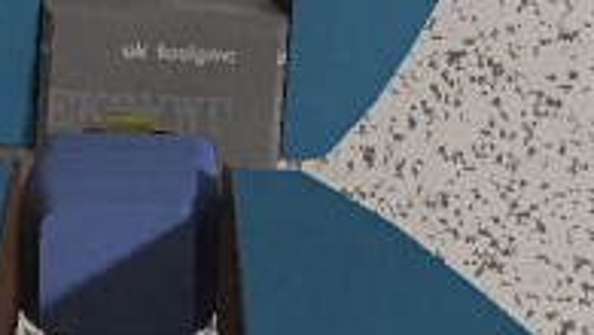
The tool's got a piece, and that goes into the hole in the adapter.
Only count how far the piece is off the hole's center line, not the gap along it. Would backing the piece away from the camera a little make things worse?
No

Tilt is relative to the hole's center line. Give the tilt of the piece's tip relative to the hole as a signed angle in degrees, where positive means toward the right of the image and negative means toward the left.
+4°

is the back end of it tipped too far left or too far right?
left

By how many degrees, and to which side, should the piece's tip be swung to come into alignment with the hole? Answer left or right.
4 degrees, left
